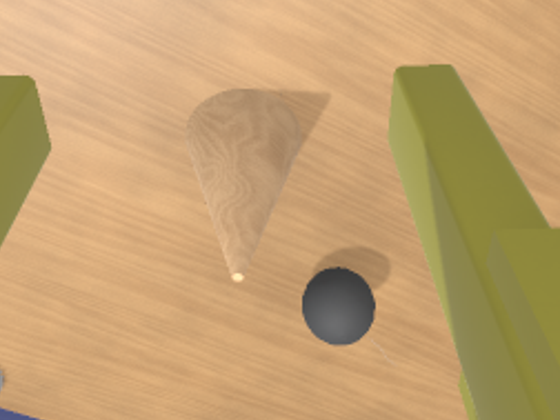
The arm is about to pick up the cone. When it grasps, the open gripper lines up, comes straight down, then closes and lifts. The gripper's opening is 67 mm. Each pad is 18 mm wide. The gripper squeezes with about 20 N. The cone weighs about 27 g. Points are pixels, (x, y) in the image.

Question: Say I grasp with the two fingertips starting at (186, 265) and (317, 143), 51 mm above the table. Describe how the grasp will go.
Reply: It's held firmly, and lifts cleanly.
